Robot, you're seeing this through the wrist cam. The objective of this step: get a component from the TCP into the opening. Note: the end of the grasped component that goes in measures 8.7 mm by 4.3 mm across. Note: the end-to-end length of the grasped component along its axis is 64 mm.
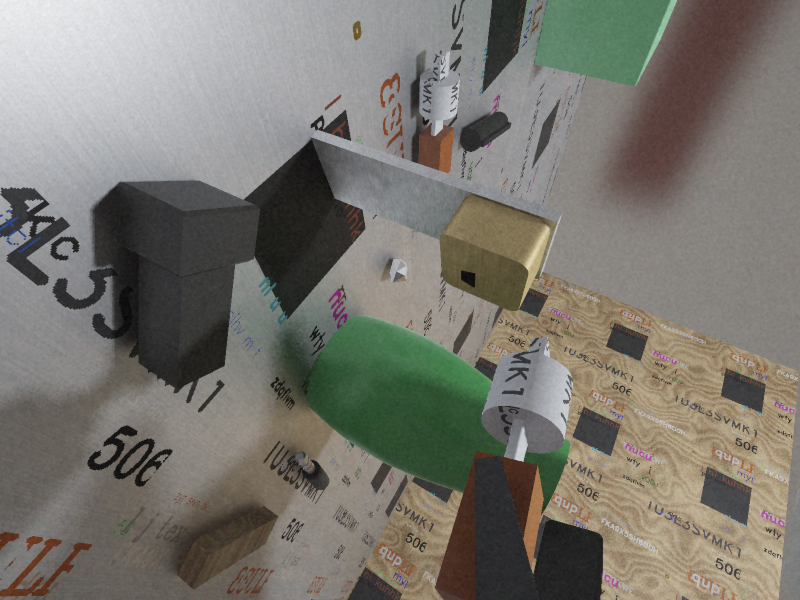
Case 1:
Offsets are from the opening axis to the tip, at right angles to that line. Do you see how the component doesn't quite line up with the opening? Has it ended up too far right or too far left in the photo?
It's ended up too far right.
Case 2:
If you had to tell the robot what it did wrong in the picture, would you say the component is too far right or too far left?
I'd say it's too far right.
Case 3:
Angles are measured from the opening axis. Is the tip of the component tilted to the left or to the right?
The tip is tilted to the left.
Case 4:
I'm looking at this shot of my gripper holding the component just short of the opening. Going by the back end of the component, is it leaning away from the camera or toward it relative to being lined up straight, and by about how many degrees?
Toward the camera, 18°
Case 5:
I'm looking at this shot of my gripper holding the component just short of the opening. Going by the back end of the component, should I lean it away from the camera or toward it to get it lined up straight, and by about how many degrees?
Away from the camera, 18°
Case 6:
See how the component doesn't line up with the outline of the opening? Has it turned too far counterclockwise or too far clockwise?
counterclockwise
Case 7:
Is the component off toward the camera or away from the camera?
toward the camera
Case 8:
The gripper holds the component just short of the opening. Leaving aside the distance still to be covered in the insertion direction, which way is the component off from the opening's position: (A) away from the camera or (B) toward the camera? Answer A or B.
B
